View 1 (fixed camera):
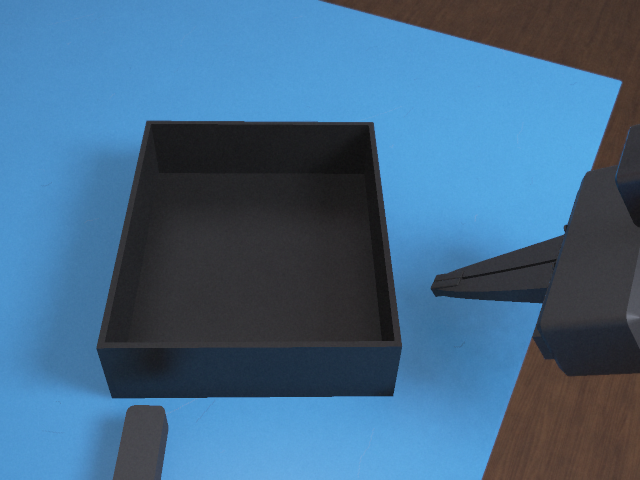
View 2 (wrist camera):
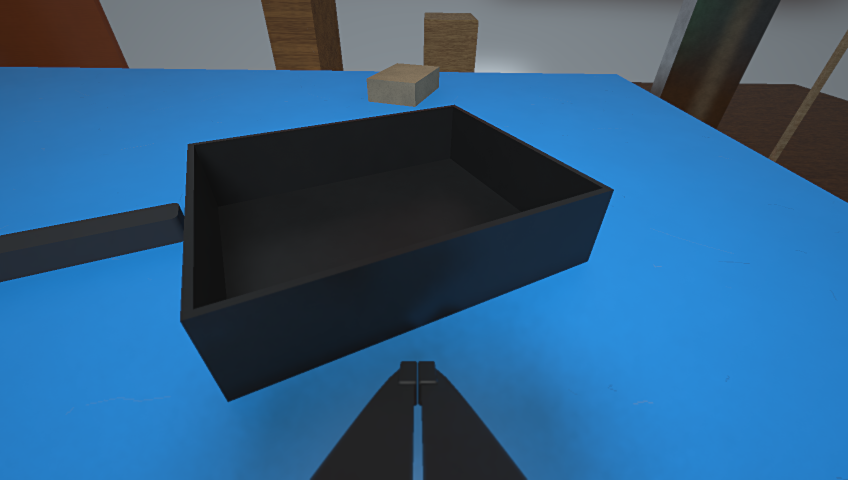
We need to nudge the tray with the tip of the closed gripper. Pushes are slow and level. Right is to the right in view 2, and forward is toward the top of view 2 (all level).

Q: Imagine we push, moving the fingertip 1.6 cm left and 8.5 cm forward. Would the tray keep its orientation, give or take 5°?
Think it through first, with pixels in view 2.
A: The push goes from [417, 371] to [392, 243].
In view 2, it goes mostly up.
The center of mass is at [382, 213]. Projected to the push's height, it's at [381, 209].
The push's line passes through the center of mass.
Pushing up, through the center of mass, slides it with almost no turn.
Answer: Yes.
